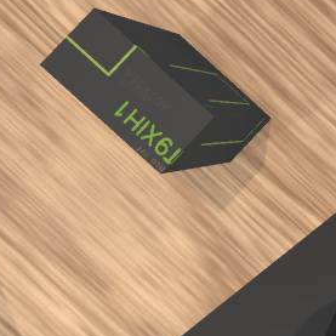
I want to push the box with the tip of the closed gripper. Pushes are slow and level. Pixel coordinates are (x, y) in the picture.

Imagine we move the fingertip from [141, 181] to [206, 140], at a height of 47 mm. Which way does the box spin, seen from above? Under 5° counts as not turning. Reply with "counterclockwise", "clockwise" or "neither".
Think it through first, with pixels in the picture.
In the picture, it goes mostly right.
The center of mass is at [171, 95]. Projected to the push's height, it's at [159, 94].
The push's line passes below the center of mass.
Pushing right, below the center of mass, turns it counterclockwise.
Answer: counterclockwise
